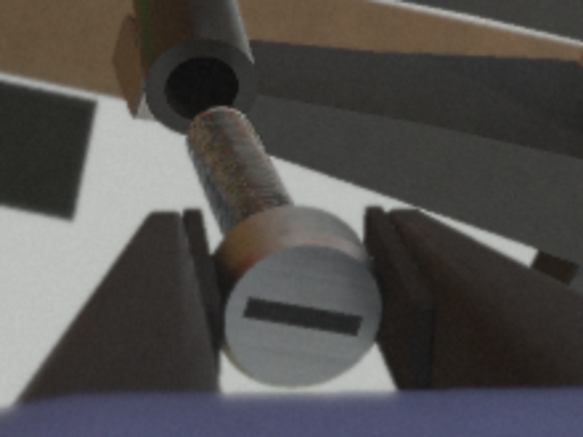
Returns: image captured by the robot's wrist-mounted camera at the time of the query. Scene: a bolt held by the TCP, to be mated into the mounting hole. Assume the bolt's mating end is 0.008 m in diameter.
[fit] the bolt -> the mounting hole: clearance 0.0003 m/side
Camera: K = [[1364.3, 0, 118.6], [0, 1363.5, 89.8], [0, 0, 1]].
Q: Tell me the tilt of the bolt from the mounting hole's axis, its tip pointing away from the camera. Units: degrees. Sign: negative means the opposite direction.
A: 9.5
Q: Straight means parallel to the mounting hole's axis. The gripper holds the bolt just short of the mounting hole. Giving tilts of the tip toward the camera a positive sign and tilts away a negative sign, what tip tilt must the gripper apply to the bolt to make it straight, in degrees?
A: +9.5°
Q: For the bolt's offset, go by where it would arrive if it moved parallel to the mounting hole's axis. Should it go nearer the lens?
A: Yes
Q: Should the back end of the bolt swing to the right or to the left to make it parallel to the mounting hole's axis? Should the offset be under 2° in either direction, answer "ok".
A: left
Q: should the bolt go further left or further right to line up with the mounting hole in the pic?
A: further left
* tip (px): x=219, y=137
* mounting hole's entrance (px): x=201, y=88
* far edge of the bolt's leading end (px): x=226, y=167
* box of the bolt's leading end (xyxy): [186, 106, 252, 168]
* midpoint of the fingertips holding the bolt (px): x=281, y=255
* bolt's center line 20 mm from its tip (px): x=254, y=212
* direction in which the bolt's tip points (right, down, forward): [-0.11, -0.34, 0.93]
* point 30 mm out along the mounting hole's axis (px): x=234, y=244
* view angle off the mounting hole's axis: 31.1°
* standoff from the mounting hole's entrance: 0.70 cm
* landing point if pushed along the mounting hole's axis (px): x=212, y=105
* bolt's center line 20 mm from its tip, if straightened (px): x=242, y=244
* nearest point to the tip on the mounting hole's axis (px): x=208, y=120
